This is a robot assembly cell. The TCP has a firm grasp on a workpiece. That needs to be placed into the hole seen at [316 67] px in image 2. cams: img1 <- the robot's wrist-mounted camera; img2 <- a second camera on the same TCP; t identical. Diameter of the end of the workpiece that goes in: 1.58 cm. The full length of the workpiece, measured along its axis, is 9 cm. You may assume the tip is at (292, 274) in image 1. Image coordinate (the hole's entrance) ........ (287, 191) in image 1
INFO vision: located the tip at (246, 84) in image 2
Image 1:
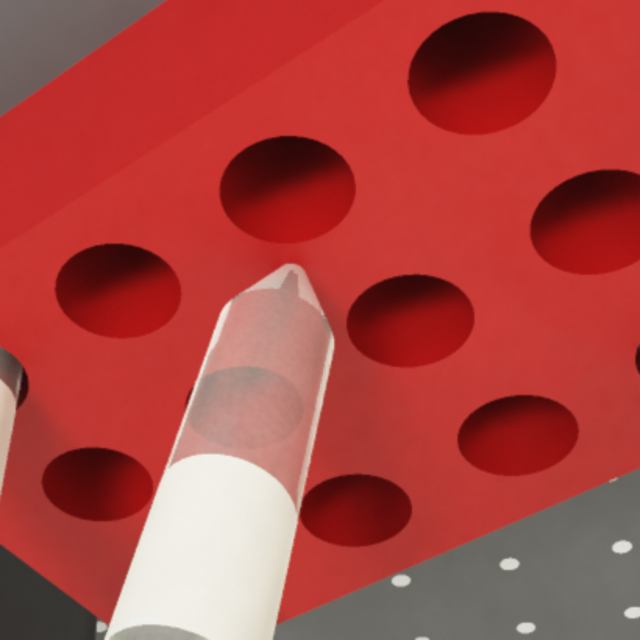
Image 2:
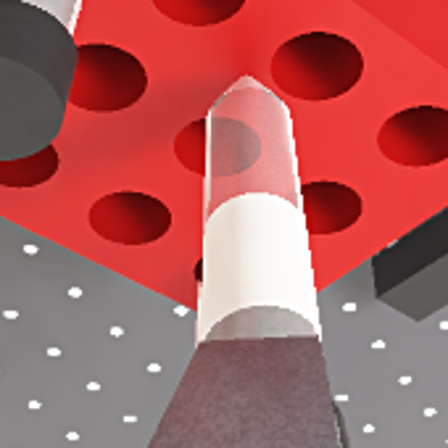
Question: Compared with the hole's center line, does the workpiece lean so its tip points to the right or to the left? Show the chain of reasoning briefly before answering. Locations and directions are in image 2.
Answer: Tip at (246, 84)
50 mm back along its center line: (256, 261)
If it were straight, that would be at (242, 317)
The difference has a component of 17.0 px to the right
At about 6.63 px/mm, that's 17.0 / 6.63 = 2.6 mm
Its back end leans asin(2.6 / 50) = 3° that way, so its tip points to the left
Final answer: Left
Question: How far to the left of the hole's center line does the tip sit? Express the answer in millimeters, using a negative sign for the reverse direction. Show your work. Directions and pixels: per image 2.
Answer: Tip at (246, 84), hole at (316, 67)
Gap along the axis ≈ 0.6 mm
Pushed straight in, it lands at (246, 82)
Its miss has a component of 71.2 px to the left
Scale that way ≈ 4.97 px/mm
Offset = 71.2 / 4.97 = 14.3 mm
Final answer: +14.3
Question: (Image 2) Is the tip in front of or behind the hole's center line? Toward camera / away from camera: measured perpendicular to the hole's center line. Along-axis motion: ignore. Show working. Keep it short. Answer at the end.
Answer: Image 2: tip at (246, 84), hole at (316, 67)
Image 1: tip at (292, 274), hole at (287, 191)
Let g be the gap along the axis, d the offset away from image 2's camera, and s the offset to the right in image 2
s ≈ -14.3 mm
In image 2 it looks 2.2 mm out along the axis: 0.69 g + 0.72 d + 0.04 s = 2.2
In image 1 it looks -0.2 mm across the axis (right is positive): 0.97 d + 0.24 s = -0.2
Solving: g = 0.5 mm, d = 3.3 mm
Final answer: Behind
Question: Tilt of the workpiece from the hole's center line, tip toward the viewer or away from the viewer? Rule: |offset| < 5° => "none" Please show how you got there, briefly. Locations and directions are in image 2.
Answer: If it were straight, the workpiece would be seen about 45° from end-on
It's seen about 31° from end-on
Its back end leans 45 - 31 = 14° toward the viewer, so its tip points away from the viewer
Final answer: Away
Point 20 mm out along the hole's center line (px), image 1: (295, 290)
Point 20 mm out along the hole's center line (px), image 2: (323, 144)
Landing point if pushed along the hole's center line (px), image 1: (292, 272)
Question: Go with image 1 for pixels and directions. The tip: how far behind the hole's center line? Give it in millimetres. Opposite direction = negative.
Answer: +14.7
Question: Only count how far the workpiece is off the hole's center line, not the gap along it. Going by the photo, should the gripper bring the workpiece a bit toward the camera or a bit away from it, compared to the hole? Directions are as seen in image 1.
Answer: A bit toward the camera, 14.7 mm.
